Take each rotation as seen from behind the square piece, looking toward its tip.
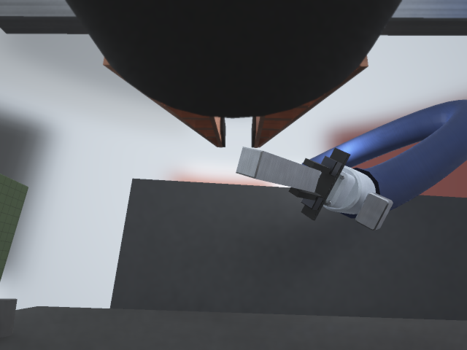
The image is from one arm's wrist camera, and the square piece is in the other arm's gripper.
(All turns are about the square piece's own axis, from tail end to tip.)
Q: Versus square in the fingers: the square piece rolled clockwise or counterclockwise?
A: Clockwise
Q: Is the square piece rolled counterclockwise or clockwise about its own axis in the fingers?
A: Clockwise
